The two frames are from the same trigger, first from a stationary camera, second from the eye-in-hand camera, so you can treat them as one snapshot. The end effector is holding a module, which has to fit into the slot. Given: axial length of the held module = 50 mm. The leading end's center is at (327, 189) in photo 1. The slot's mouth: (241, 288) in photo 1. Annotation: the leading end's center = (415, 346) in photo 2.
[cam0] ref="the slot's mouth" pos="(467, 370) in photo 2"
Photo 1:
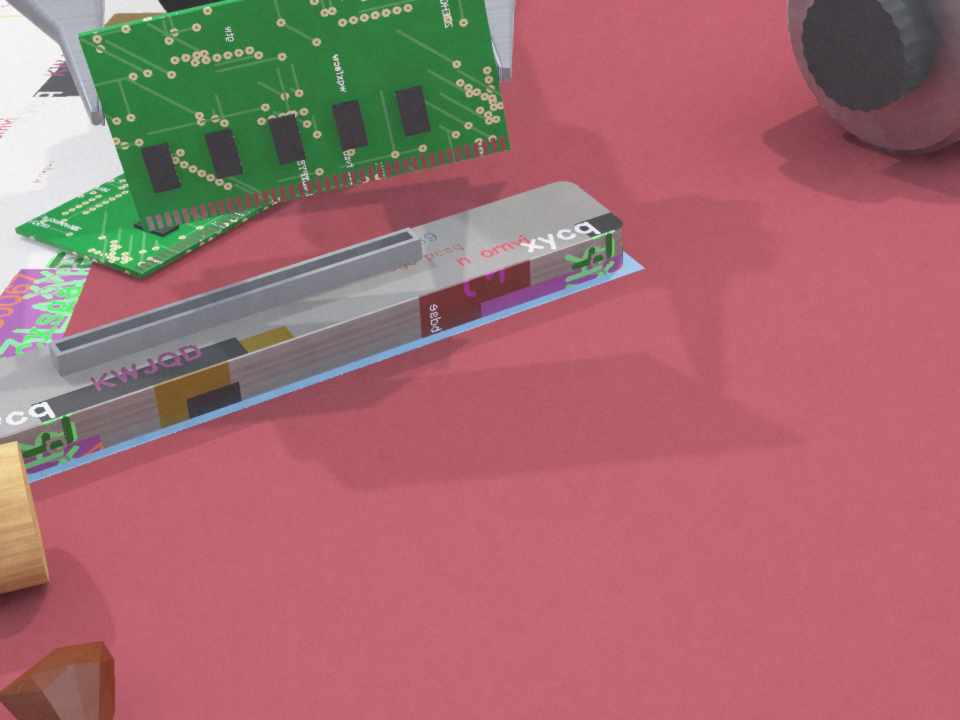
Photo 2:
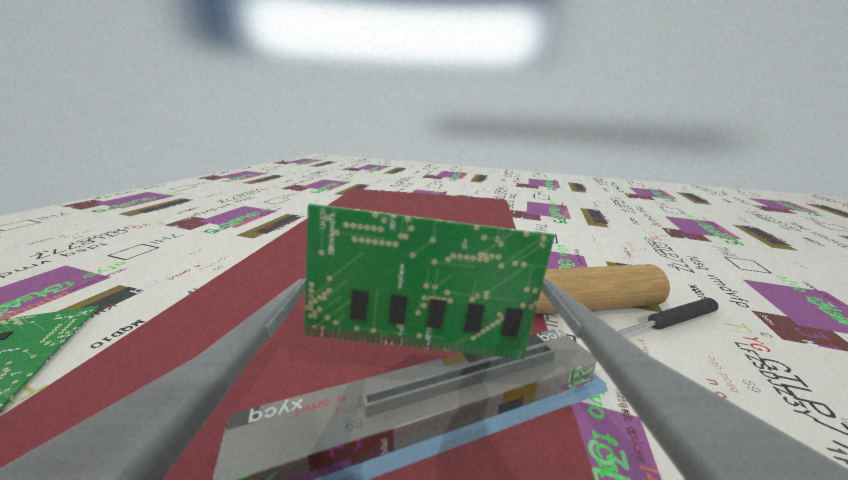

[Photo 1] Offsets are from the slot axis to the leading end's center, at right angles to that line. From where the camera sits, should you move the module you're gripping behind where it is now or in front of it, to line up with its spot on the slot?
In front
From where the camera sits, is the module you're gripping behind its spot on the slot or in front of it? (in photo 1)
Behind
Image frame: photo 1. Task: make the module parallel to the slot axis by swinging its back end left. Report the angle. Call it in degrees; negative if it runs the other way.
-7.4
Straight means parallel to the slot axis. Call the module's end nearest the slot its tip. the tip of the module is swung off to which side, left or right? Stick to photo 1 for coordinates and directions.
right
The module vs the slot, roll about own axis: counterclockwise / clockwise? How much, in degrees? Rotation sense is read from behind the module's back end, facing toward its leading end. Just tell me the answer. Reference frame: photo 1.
Clockwise, 20.6 degrees
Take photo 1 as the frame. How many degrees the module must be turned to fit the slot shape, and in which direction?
20.6° counterclockwise
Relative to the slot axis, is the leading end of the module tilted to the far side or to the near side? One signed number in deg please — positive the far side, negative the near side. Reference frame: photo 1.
3.1
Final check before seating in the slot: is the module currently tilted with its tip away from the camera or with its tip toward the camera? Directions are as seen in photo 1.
It is tilted with its tip 3.1° away from the camera.
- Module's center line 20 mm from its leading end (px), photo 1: (308, 113)
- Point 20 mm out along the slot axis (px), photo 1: (230, 211)
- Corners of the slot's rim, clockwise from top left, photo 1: (55, 343), (406, 231), (413, 238), (61, 351)
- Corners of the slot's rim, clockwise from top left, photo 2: (366, 395), (545, 345), (551, 349), (368, 403)
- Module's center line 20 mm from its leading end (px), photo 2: (422, 299)
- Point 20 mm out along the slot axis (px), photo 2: (469, 330)
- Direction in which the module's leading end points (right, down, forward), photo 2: [-0.13, 0.95, 0.27]
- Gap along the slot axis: 18.3 mm
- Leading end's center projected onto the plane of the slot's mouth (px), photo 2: (415, 384)
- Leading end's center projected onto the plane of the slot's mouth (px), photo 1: (334, 259)
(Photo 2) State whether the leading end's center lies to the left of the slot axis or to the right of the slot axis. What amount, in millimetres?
Left, 21.2 mm
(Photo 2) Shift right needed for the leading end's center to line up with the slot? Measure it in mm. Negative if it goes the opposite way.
21.2
